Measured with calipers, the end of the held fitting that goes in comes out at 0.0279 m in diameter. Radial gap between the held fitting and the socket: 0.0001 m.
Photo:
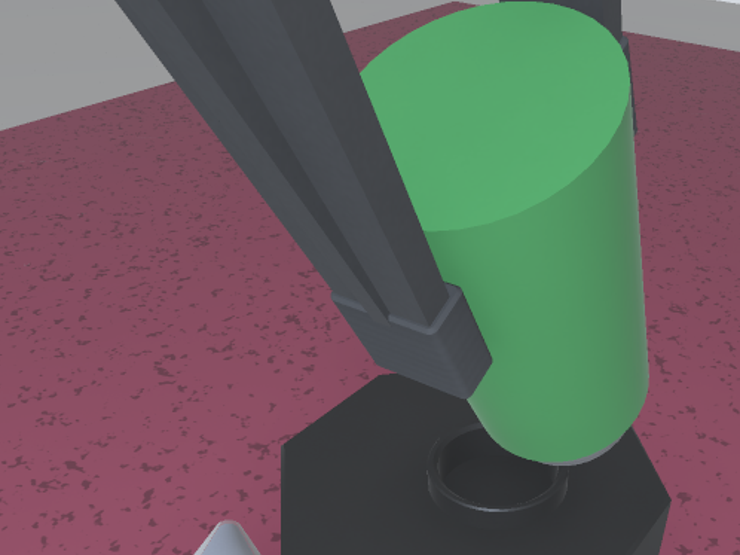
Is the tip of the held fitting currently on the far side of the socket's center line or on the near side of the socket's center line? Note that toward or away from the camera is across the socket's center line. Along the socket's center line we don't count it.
near side
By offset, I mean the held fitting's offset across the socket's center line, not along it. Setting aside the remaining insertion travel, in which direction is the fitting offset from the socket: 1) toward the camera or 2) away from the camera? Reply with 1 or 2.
1
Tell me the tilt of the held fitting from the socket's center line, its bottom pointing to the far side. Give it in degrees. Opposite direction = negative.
22
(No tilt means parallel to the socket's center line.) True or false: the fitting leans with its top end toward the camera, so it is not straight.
True
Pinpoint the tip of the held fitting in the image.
[568, 410]
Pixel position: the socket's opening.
[498, 460]
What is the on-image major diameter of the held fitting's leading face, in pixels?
125 px
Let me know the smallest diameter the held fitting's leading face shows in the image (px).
105 px
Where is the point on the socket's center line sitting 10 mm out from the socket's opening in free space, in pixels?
[498, 426]
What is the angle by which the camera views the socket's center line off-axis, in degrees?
49°
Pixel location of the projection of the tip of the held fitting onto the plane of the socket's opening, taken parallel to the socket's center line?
[563, 472]
